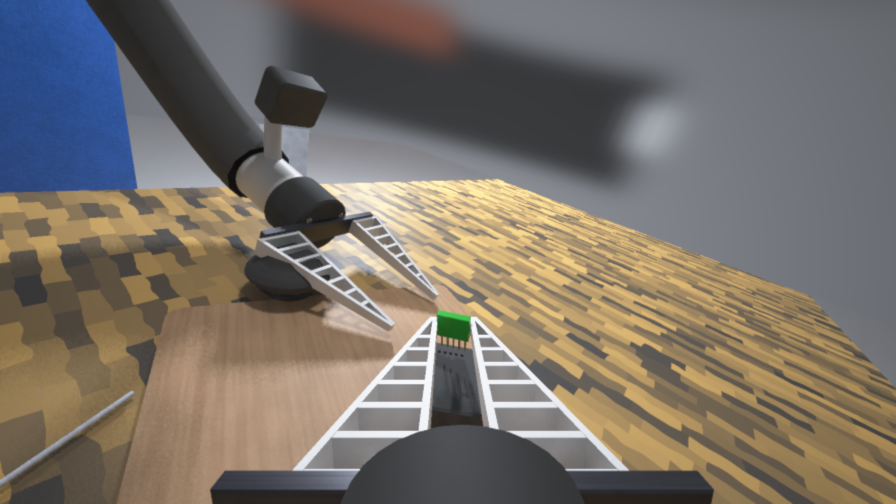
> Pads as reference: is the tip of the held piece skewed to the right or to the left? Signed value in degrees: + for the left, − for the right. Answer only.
0

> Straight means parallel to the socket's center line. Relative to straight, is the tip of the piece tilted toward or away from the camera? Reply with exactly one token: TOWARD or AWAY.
AWAY

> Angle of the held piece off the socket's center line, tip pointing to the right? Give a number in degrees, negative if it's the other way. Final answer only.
12

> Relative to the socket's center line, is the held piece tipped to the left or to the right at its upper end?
left

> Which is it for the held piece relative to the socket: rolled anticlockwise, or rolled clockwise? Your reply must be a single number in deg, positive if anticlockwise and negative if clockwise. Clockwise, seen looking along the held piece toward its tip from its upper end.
-17

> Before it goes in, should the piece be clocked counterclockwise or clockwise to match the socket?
counterclockwise

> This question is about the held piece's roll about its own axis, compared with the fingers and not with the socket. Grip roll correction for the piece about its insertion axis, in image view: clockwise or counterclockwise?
counterclockwise

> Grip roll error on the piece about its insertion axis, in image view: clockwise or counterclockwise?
clockwise

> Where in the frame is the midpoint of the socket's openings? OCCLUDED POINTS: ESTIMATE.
(450, 353)

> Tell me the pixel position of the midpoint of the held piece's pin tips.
(453, 347)

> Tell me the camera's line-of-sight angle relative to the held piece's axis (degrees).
43 degrees

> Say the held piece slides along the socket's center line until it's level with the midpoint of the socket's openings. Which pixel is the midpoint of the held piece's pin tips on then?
(450, 355)
